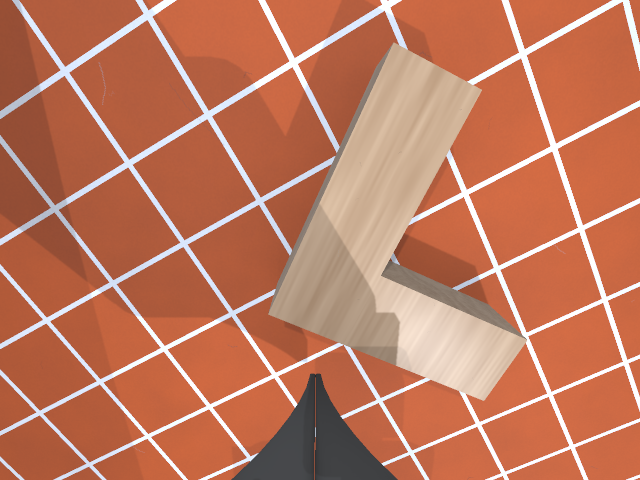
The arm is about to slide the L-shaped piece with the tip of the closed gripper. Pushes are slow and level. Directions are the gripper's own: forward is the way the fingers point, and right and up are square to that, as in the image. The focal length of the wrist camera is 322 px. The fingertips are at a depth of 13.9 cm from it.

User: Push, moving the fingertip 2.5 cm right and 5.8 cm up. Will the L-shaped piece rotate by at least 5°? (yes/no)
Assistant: no

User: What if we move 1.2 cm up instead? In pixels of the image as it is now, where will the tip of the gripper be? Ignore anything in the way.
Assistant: (315, 360)

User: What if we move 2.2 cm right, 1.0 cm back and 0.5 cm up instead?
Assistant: (369, 390)
